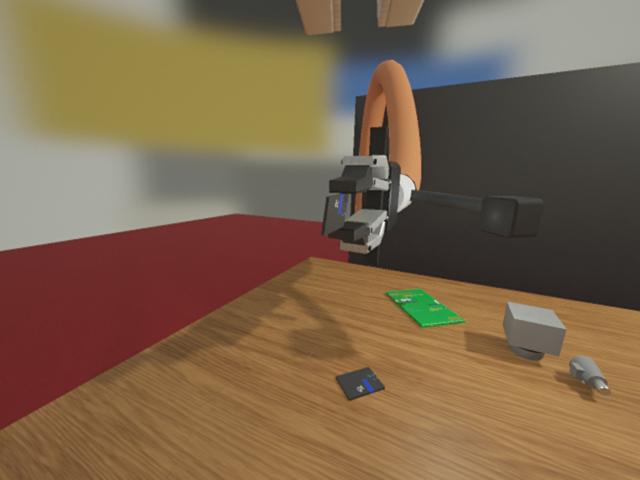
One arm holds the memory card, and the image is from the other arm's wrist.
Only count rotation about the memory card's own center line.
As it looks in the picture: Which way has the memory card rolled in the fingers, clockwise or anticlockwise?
Clockwise
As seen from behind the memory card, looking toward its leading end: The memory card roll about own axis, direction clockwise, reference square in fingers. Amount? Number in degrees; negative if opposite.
-8.0
